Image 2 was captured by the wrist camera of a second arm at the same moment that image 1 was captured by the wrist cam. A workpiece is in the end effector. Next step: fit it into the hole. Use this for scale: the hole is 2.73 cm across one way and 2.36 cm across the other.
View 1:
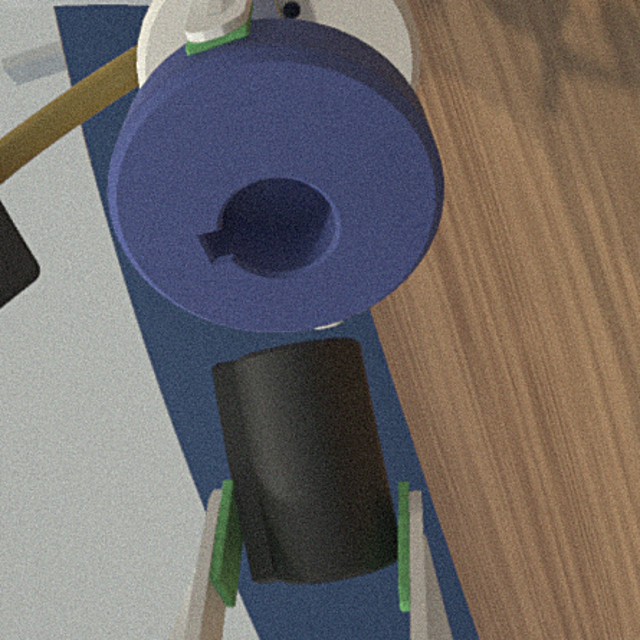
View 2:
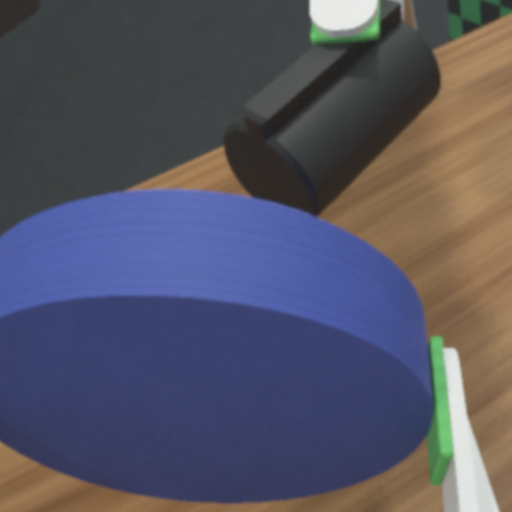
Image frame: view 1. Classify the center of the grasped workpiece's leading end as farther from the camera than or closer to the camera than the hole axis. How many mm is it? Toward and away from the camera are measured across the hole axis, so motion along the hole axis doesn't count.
farther, 4.7 mm
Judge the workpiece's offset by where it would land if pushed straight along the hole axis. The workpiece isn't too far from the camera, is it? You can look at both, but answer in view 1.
Yes, it is.
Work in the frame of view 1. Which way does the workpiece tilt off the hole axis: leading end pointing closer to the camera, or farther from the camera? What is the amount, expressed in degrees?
closer, 39°
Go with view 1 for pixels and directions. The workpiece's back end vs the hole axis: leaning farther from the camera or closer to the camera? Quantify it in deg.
farther, 39°
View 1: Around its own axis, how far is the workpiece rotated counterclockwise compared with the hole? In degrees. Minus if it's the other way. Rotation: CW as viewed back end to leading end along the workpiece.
-9
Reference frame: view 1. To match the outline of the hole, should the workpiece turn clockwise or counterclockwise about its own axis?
counterclockwise
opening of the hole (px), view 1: (278, 229)
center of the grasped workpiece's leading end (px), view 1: (296, 349)
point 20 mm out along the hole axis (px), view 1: (278, 291)
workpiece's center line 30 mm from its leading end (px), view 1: (328, 516)
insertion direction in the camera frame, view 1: [-0.14, -0.57, 0.81]
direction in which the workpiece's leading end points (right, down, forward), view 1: [-0.20, -0.95, 0.24]
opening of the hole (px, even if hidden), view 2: (224, 320)
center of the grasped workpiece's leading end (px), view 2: (266, 178)
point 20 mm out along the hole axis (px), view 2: (232, 219)
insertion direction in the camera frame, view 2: [0.00, 0.66, -0.75]
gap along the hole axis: 30.5 mm
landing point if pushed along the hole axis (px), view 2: (260, 324)
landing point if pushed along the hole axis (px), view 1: (292, 248)
